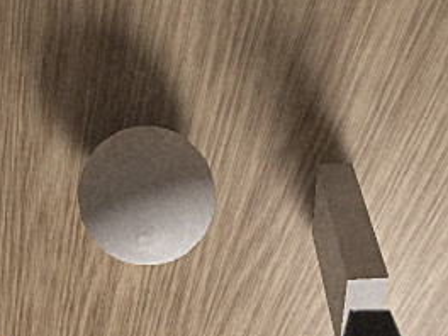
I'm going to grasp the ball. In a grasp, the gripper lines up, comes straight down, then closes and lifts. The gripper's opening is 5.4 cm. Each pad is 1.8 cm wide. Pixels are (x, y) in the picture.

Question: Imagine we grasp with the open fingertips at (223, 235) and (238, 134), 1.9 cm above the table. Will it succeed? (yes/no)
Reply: no
